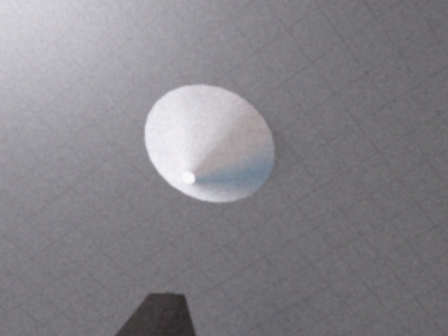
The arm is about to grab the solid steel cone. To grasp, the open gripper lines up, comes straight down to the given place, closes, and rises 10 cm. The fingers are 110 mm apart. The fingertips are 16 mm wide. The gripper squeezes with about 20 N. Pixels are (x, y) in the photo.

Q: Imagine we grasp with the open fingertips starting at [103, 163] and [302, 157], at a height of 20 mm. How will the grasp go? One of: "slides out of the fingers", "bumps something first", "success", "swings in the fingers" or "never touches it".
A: slides out of the fingers
